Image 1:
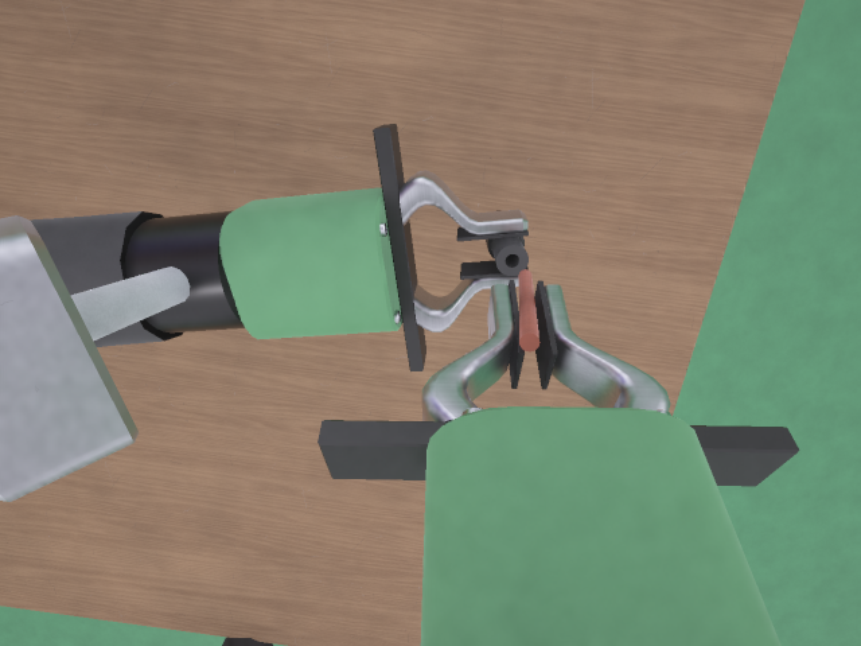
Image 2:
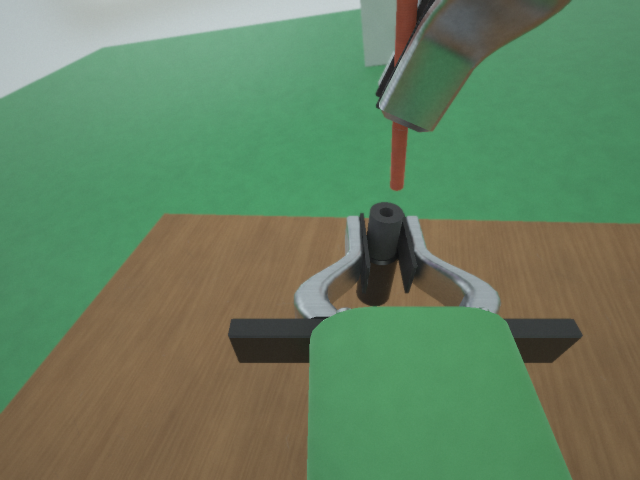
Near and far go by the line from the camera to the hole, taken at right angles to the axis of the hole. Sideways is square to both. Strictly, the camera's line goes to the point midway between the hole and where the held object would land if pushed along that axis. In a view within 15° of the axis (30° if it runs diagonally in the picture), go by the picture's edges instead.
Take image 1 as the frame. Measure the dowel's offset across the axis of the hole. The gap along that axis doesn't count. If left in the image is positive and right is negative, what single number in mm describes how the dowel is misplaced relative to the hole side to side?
-2.2 mm
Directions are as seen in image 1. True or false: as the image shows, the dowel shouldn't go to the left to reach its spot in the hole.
False
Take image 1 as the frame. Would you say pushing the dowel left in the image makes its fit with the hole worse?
No
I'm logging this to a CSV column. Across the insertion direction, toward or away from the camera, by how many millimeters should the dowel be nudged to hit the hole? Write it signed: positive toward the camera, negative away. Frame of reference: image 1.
3.6
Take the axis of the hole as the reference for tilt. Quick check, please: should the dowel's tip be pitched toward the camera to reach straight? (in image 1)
Yes
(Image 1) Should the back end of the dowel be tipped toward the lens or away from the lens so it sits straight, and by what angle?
Away from the lens, 10°
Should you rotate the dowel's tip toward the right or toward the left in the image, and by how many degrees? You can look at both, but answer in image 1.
Toward the left, 5°
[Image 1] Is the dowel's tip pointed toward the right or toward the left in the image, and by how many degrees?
Toward the right, 5°
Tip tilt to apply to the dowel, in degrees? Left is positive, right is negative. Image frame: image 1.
+5°
